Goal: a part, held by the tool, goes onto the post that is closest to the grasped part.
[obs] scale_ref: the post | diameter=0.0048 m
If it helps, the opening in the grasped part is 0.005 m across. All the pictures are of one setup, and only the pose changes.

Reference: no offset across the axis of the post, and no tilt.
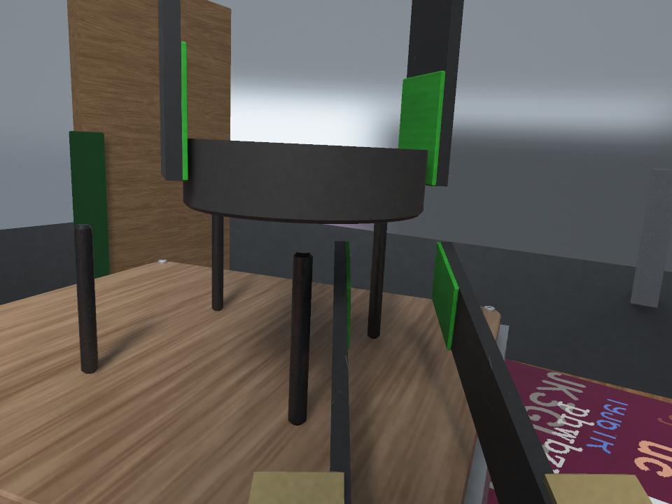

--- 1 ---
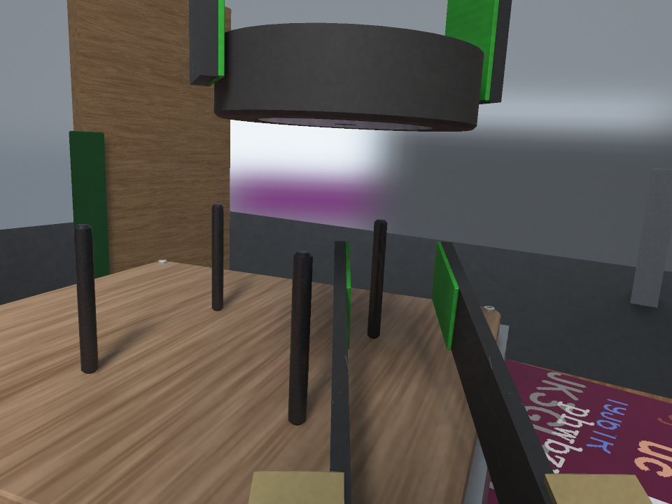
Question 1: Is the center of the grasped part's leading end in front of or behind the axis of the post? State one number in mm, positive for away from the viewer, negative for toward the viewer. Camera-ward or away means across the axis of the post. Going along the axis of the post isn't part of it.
-7
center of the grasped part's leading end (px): (345, 124)
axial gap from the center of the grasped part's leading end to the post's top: 30 mm

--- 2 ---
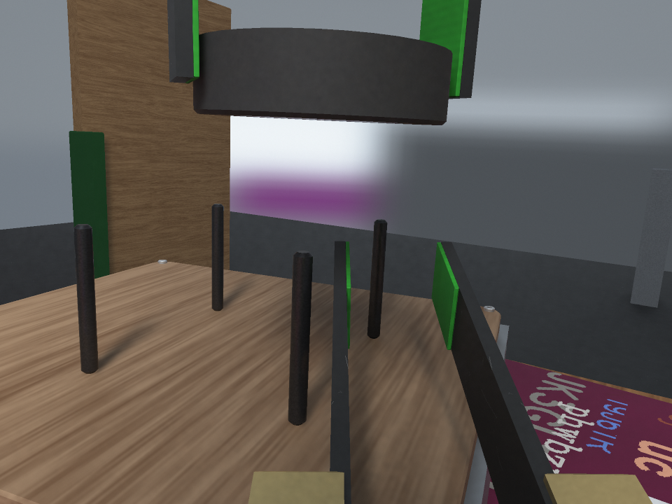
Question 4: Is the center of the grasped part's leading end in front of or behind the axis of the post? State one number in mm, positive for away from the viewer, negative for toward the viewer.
-3
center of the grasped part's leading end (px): (320, 119)
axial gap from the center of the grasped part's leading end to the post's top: 31 mm

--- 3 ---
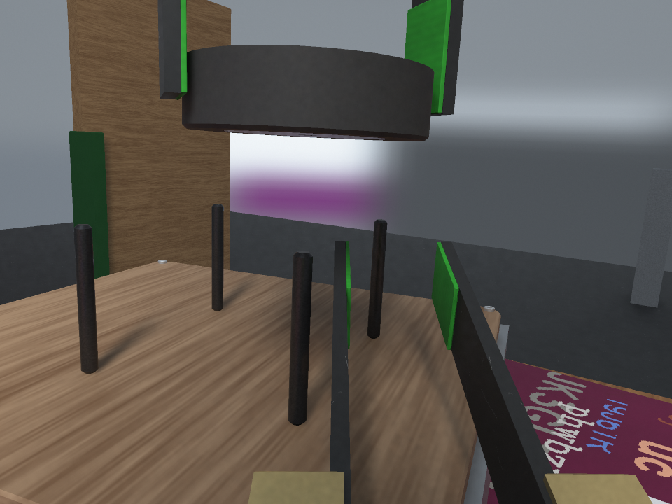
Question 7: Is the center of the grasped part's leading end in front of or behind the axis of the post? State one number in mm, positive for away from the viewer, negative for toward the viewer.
0
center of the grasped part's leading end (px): (307, 135)
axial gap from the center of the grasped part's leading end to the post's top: 27 mm

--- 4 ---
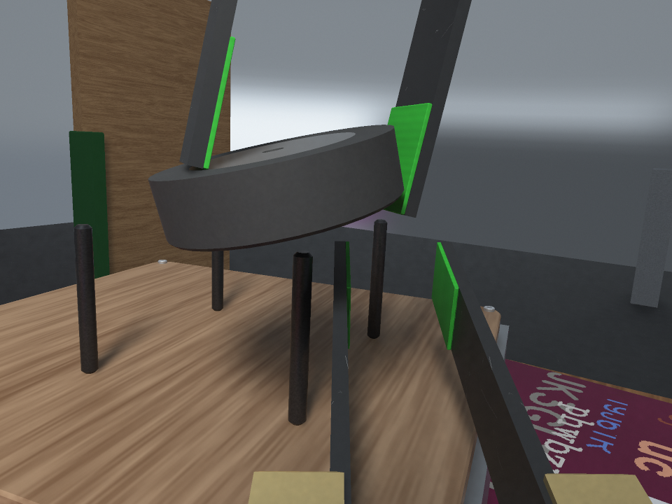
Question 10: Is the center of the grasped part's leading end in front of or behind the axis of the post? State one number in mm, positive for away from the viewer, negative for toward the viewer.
-1
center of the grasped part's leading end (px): (287, 211)
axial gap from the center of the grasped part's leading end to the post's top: 10 mm

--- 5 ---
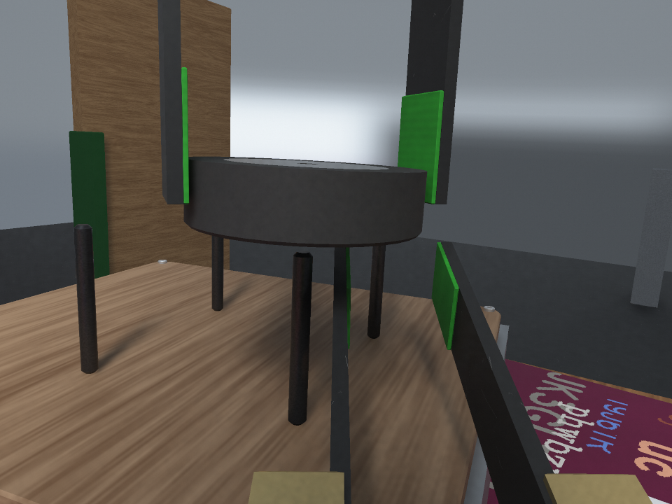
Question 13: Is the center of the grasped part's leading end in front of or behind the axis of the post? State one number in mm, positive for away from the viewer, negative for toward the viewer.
0
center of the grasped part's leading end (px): (304, 225)
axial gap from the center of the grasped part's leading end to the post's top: 6 mm

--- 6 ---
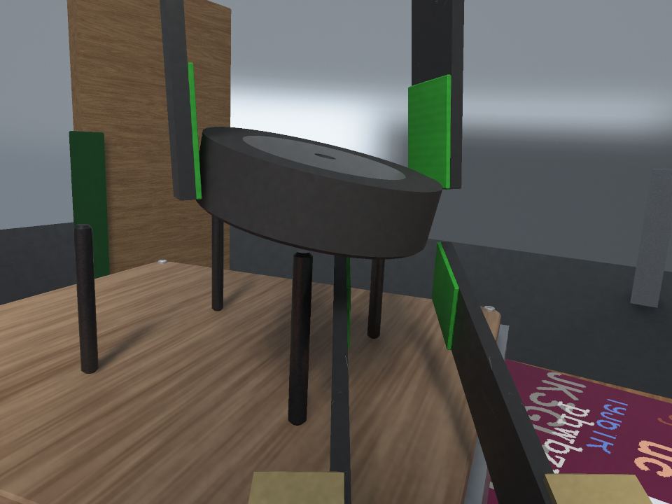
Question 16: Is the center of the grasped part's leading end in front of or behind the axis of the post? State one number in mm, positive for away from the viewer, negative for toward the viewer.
0
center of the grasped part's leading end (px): (311, 216)
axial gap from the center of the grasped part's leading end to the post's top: 9 mm

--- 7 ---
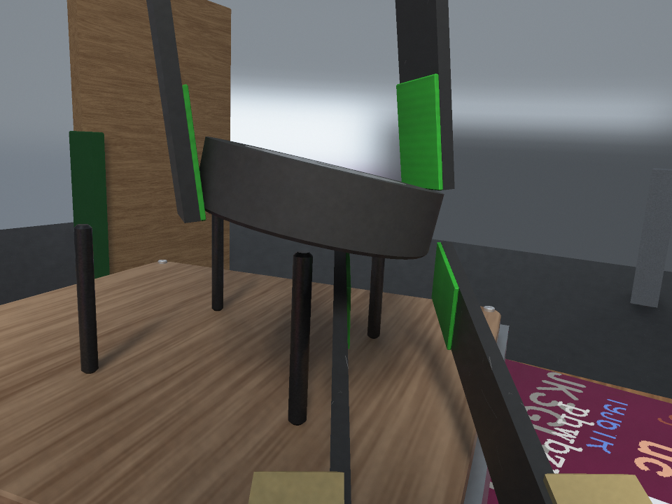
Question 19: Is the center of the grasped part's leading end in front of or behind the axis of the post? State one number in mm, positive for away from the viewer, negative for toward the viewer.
-1
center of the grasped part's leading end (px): (312, 225)
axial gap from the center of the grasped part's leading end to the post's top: 7 mm
